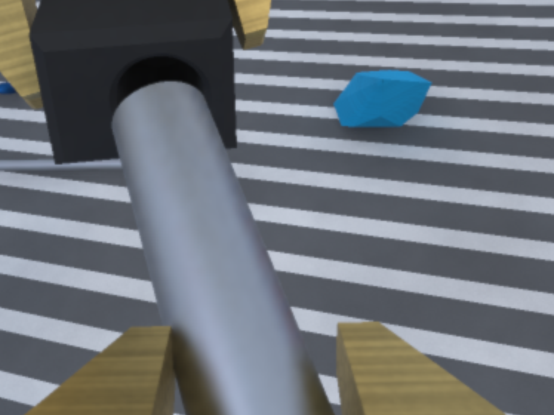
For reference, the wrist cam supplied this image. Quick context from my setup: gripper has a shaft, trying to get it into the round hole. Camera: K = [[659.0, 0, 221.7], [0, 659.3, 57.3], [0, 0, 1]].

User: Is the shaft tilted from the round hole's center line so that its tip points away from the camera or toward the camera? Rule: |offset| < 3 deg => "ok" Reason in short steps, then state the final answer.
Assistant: Tip at [160, 117]
30 mm back along its center line: [220, 297]
If it were straight, that would be at [164, 268]
The difference has a component of 42.6 px away from the camera
At about 6.29 px/mm, that's 42.6 / 6.29 = 6.8 mm
Its back end leans asin(6.8 / 30) = 13° that way, so its tip points toward the camera
Answer: toward

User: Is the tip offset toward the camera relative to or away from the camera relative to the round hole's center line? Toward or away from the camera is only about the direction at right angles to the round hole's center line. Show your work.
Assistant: Tip at [160, 117], round hole at [160, 98]
Gap along the axis ≈ 10.0 mm
Pushed straight in, it lands at [159, 83]
Its miss has a component of 14.9 px toward the camera
Scale that way ≈ 5.21 px/mm
Offset = 14.9 / 5.21 = 2.9 mm
Answer: toward

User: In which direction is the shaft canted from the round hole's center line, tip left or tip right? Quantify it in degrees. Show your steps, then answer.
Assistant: Tip at [160, 117]
30 mm back along its center line: [220, 297]
If it were straight, that would be at [164, 268]
The difference has a component of 56.0 px right
At about 8.77 px/mm, that's 56.0 / 8.77 = 6.4 mm
Its back end leans asin(6.4 / 30) = 12° that way, so its tip points left
Answer: left, 12 deg

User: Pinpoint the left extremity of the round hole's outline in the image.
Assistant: [115, 100]

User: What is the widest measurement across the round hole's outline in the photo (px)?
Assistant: 89 px

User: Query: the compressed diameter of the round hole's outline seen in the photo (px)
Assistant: 75 px

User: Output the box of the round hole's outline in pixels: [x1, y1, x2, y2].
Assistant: [115, 59, 205, 135]

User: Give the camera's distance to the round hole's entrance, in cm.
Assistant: 11.0 cm

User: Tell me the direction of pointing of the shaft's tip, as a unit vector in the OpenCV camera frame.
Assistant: [-0.30, -0.64, 0.70]

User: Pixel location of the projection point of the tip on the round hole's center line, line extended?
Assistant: [161, 133]
